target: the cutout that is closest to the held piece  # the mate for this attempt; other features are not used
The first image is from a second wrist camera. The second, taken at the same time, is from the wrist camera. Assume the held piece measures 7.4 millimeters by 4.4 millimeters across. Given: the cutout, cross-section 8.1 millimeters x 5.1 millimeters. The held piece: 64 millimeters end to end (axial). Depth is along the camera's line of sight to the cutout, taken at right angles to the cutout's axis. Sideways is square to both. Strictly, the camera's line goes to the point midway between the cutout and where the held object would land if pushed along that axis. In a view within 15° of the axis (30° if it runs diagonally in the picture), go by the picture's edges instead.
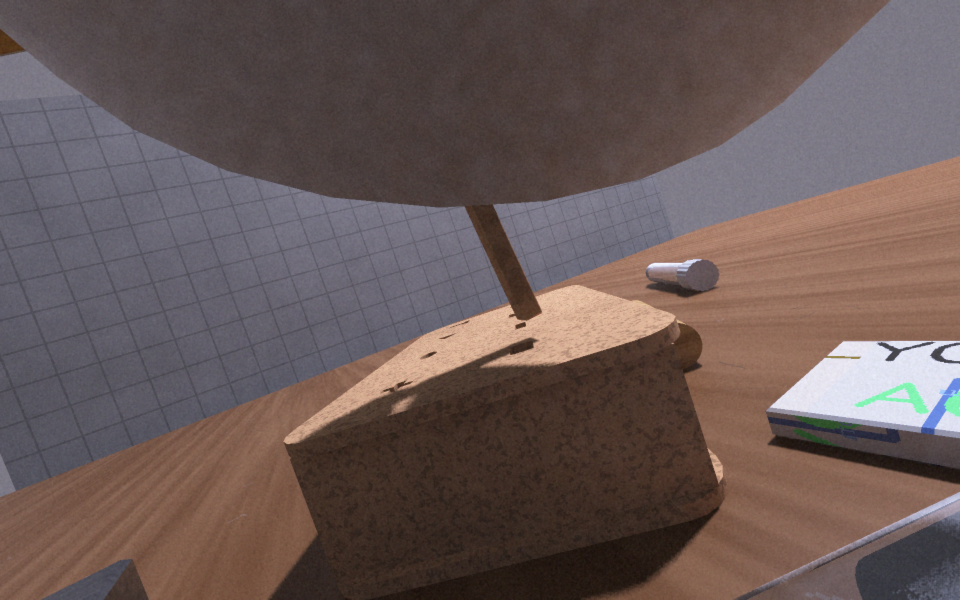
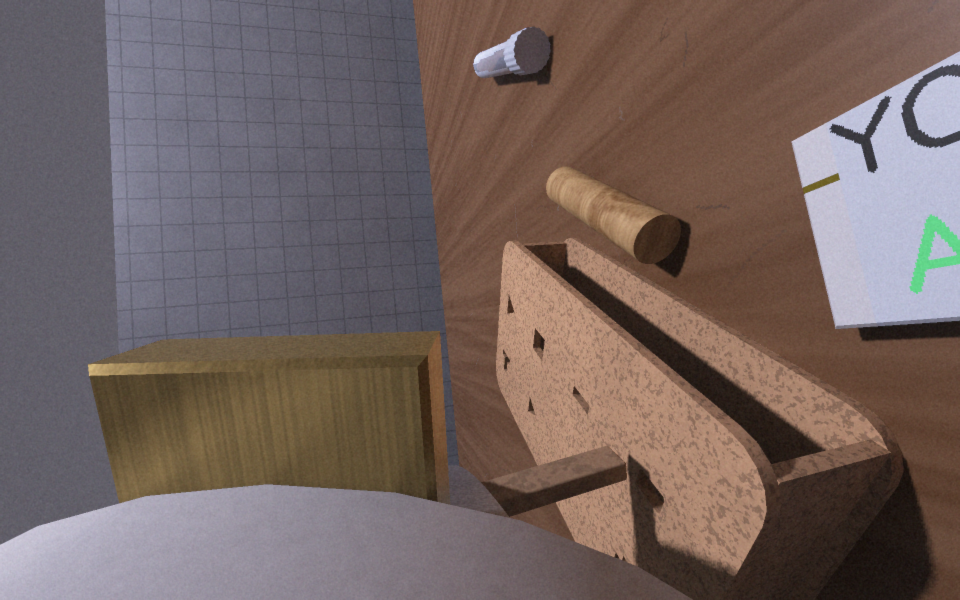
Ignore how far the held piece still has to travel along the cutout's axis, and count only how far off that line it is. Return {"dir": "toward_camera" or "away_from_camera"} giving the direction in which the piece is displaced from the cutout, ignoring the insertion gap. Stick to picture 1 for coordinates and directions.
{"dir": "away_from_camera"}
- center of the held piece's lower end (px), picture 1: x=529, y=317
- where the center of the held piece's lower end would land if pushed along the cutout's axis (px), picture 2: x=636, y=457
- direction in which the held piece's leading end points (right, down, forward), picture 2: [0.96, -0.18, 0.20]
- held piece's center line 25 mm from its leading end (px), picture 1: x=482, y=215
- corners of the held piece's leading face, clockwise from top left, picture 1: x=519, y=320, x=532, y=313, x=541, y=313, x=527, y=320
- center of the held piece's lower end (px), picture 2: x=617, y=461
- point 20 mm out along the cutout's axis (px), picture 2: x=565, y=511
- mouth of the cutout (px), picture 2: x=649, y=490
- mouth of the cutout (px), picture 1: x=521, y=347
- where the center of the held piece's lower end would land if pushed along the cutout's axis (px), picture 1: x=536, y=337
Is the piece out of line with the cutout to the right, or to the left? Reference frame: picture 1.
right
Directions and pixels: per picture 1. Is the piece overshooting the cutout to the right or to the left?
right
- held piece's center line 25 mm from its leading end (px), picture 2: x=511, y=493
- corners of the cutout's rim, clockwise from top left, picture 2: x=640, y=467, x=665, y=499, x=659, y=515, x=635, y=483
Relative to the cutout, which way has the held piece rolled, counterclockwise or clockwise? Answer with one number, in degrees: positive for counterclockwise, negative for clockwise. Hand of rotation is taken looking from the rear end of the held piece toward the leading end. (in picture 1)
15.9
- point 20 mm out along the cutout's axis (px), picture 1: x=491, y=257
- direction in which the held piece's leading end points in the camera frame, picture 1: [0.42, 0.90, 0.04]
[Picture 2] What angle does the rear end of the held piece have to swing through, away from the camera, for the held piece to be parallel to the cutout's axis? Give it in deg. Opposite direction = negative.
-5.2
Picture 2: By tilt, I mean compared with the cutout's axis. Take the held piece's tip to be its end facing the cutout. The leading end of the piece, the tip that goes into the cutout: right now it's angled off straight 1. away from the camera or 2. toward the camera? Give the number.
2
